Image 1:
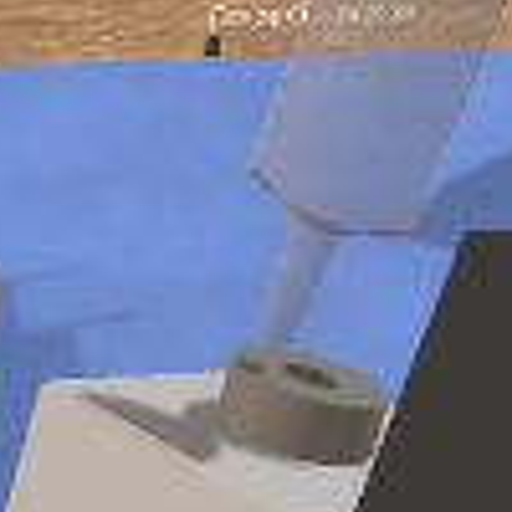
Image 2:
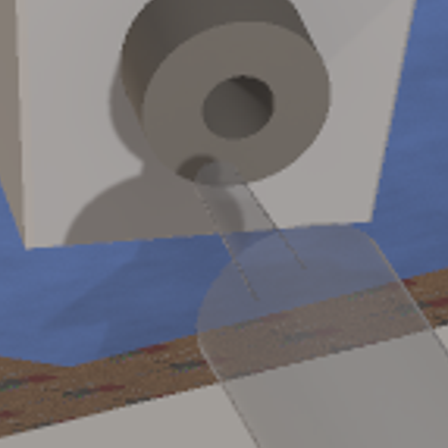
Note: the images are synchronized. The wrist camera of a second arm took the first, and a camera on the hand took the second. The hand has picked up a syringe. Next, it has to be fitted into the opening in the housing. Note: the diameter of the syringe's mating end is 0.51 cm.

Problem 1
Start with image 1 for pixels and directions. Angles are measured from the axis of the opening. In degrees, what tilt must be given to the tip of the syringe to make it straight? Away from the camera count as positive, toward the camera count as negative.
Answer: -3°
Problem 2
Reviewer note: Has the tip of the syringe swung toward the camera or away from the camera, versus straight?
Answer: The tip has swung 3° away from the camera.
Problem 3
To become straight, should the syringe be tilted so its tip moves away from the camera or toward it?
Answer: It should be tilted so its tip moves toward the camera.
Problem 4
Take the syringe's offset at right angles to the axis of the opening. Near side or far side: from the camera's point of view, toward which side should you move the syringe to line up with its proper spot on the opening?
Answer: Far side
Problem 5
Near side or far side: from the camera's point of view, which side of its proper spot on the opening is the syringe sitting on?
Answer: Near side
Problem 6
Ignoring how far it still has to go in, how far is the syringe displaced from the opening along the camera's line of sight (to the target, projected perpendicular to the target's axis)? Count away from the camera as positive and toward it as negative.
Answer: -2 mm
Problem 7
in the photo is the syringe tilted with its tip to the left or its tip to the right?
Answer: left
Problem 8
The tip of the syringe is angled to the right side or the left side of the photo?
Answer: It is angled to the left side.
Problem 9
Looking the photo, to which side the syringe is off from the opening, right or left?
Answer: Left
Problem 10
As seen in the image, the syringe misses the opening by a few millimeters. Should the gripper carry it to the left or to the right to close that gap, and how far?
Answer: To the right, 5 mm
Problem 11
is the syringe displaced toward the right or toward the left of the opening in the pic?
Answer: toward the left
